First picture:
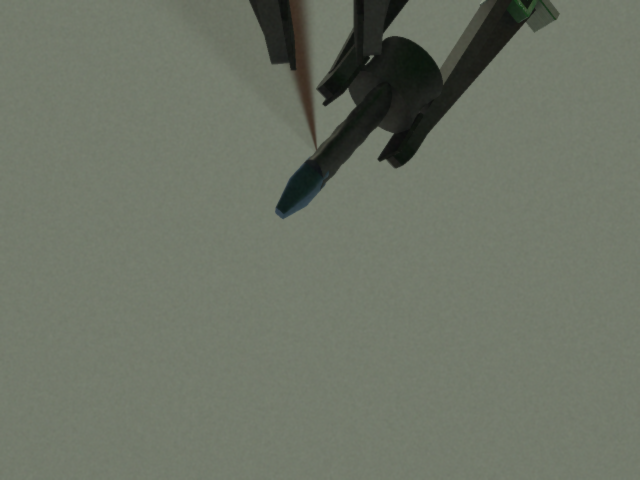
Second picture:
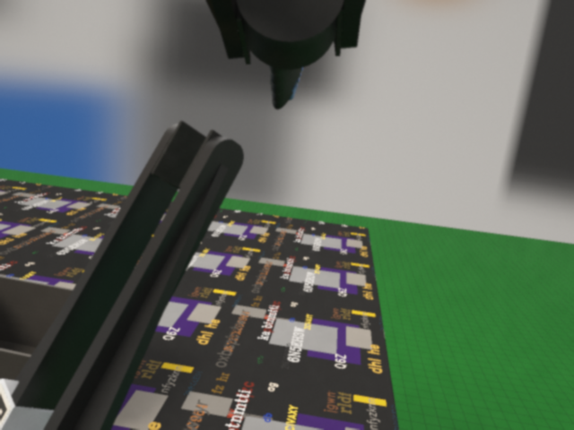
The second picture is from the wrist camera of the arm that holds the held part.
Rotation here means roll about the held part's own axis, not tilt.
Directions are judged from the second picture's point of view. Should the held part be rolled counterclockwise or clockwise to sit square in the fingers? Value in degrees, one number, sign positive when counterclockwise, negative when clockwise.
21
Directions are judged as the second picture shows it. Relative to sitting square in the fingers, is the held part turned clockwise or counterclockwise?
Clockwise
